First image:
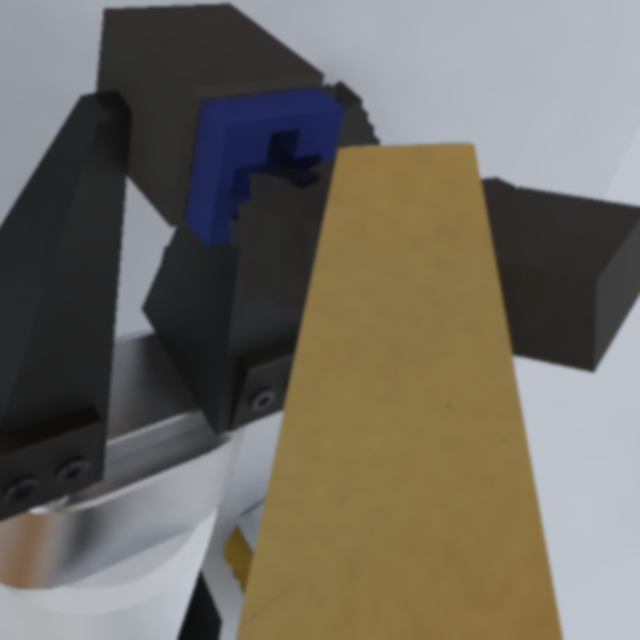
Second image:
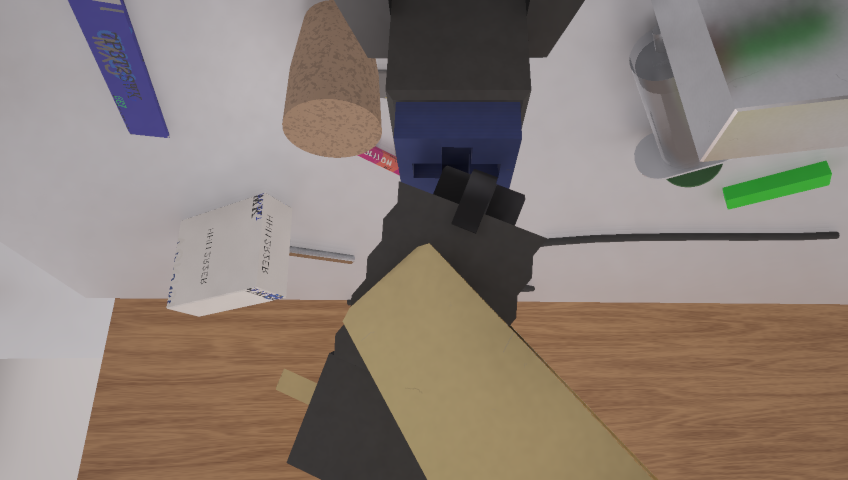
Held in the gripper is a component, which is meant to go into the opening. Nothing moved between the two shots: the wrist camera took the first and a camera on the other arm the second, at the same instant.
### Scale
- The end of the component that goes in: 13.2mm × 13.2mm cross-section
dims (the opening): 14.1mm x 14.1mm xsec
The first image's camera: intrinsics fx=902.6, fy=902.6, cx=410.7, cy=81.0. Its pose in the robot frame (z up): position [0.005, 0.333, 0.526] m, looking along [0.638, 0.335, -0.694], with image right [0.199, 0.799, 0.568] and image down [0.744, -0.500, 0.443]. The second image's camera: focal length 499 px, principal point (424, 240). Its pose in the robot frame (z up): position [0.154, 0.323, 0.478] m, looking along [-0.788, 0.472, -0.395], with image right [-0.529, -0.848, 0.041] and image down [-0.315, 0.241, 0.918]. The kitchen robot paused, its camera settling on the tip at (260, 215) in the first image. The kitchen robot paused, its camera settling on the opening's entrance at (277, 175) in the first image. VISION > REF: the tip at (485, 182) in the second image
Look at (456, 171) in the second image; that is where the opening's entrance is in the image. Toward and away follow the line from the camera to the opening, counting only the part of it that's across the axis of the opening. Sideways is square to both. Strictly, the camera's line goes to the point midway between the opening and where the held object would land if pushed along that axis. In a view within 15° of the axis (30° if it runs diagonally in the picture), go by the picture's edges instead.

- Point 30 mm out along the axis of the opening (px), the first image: (413, 303)
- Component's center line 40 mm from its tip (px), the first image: (547, 269)
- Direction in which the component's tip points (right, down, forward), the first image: [-0.89, -0.08, 0.45]
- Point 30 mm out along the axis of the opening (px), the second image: (455, 357)
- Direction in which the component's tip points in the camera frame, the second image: [0.38, -0.92, 0.06]
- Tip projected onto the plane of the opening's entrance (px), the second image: (484, 161)
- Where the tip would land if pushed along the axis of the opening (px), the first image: (245, 200)

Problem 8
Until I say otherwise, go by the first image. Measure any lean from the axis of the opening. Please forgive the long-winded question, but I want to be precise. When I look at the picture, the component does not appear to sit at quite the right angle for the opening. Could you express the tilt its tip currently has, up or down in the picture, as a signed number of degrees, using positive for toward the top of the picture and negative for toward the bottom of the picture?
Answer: -27°

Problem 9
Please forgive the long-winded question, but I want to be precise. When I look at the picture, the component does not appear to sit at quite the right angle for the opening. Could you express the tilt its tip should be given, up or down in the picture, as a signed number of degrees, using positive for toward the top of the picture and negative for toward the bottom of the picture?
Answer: +27°

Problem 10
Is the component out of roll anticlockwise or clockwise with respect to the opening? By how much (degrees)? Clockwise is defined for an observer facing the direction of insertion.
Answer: 0°

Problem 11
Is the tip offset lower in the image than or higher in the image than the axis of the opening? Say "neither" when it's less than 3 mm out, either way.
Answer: Lower

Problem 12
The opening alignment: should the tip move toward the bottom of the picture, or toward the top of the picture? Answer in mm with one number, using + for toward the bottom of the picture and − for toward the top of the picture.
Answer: -5

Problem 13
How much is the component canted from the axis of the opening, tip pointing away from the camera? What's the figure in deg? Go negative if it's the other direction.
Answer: -3

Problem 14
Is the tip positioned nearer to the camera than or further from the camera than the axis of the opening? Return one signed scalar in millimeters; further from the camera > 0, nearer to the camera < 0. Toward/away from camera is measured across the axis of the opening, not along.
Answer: -1

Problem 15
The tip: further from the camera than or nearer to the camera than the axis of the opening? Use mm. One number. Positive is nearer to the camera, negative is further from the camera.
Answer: 1

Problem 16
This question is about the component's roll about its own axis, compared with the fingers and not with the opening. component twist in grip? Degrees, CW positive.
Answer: +21°

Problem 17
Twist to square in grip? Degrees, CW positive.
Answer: -21°

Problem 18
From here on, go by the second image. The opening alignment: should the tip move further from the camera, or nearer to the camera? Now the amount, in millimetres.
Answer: Further, 3 mm

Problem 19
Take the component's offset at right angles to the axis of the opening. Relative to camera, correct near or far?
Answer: Far
